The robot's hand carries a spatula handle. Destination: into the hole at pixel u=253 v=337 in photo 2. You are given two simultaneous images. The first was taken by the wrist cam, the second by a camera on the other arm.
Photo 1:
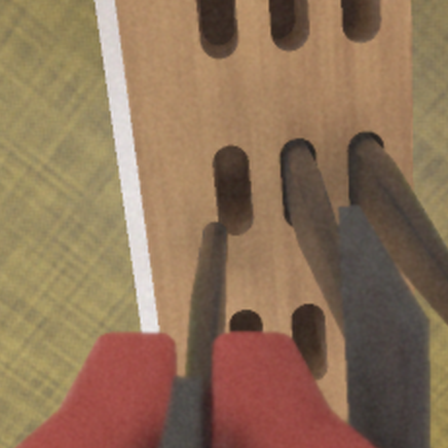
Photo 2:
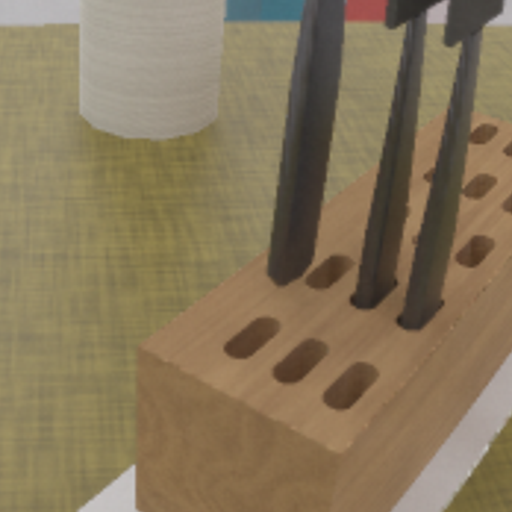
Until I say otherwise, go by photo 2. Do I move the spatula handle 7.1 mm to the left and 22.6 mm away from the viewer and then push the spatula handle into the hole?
No. That move goes the wrong way. Swing the spatula handle's tail end 4.4 degrees toward the viewer, pivoting on its leading end. Turn it 6.2 degrees anticlockwise, as seen from its tail end. Shift the spatula handle 7.1 mm to the left and 22.6 mm toward the viewer. Then guide it straight in.
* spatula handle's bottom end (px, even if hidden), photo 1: [215, 257]
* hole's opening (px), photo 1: [248, 349]
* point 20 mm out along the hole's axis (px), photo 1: [251, 387]
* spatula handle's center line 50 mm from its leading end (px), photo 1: [208, 326]
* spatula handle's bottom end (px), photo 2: [288, 279]
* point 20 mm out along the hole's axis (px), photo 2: [260, 270]
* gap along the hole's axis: 2.3 mm
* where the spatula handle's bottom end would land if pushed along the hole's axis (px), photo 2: [287, 286]
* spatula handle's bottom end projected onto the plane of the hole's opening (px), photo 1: [215, 253]
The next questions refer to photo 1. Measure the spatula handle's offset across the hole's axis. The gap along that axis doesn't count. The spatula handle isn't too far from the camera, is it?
No, it isn't.
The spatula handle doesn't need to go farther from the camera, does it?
Yes, it does.
